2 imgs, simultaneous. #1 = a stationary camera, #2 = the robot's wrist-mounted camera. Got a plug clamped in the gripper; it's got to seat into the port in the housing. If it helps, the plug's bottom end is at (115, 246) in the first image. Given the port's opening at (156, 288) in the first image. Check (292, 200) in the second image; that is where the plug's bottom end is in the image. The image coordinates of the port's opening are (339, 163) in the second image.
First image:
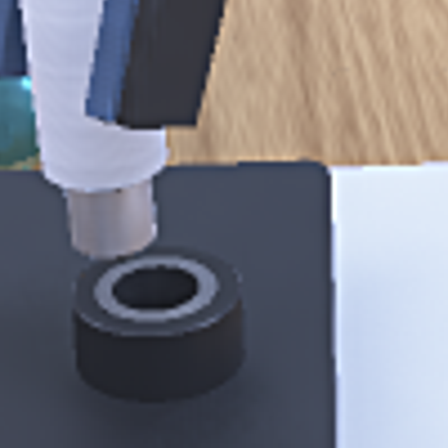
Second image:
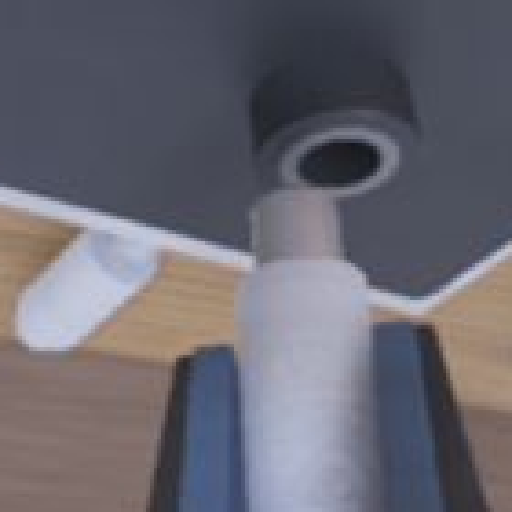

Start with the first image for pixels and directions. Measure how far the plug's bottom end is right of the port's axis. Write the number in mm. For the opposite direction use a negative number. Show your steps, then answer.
Tip at (115, 246), port at (156, 288)
Gap along the axis ≈ 4.3 mm
Pushed straight in, it lands at (117, 272)
Its miss has a component of 37.5 px left
Scale that way ≈ 7.06 px/mm
Offset = 37.5 / 7.06 = 5.3 mm
Final answer: -5.3

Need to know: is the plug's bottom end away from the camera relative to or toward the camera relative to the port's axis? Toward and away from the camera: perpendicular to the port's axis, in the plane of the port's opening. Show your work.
The first image: tip at (115, 246), port at (156, 288)
The second image: tip at (292, 200), port at (339, 163)
Let g be the gap along the axis, d the offset away from the first image's camera, and s the offset to the right in the first image
s ≈ -5.3 mm
In the first image it looks 6.4 mm out along the axis: 0.85 g + 0.52 d = 6.4
In the second image it looks 4.0 mm out along the axis: 0.83 g - 0.36 d - 0.43 s = 4.0
Solving: g = 4.3 mm, d = 5.2 mm
Final answer: Away

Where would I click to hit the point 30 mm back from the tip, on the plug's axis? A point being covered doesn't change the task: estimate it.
(92, 58)

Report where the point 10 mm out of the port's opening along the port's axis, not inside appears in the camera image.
(151, 227)

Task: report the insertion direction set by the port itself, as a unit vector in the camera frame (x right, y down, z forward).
[0.03, 0.89, 0.44]

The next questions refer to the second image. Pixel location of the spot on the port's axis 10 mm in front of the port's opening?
(349, 223)

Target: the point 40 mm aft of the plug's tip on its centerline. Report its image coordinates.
(318, 484)

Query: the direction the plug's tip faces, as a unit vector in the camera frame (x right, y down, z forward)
[-0.07, -0.79, 0.61]

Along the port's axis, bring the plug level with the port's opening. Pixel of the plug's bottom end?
(289, 175)
